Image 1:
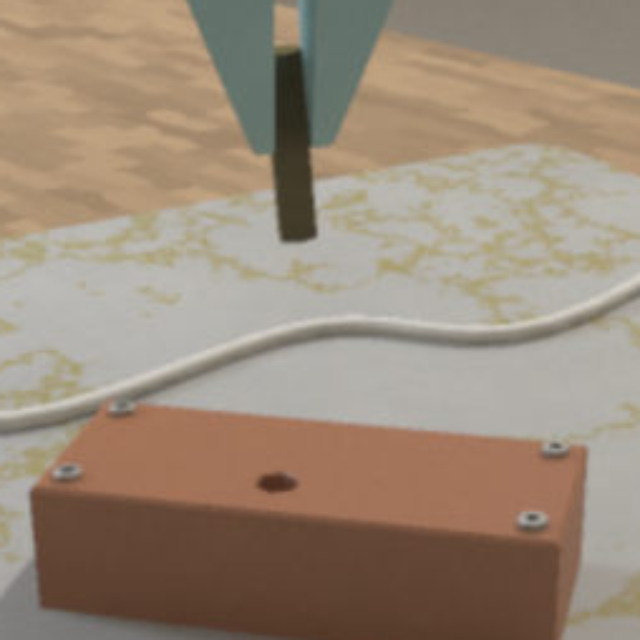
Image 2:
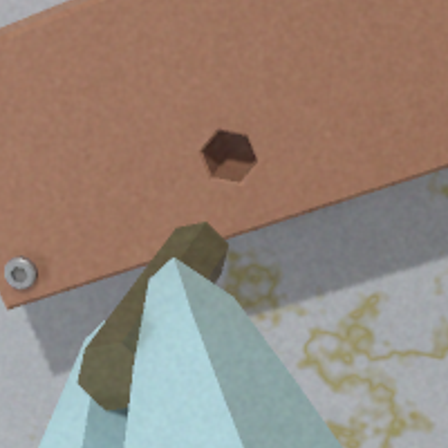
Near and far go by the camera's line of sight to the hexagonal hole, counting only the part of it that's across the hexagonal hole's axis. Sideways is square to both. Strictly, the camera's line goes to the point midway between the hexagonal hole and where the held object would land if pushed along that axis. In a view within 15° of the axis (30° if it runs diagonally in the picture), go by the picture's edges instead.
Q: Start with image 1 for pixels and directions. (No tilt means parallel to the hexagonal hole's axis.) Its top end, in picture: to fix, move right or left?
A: right
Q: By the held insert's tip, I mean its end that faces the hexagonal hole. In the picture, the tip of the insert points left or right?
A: right
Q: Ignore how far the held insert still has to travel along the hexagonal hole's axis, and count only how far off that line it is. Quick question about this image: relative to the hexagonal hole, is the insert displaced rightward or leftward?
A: It's displaced rightward.
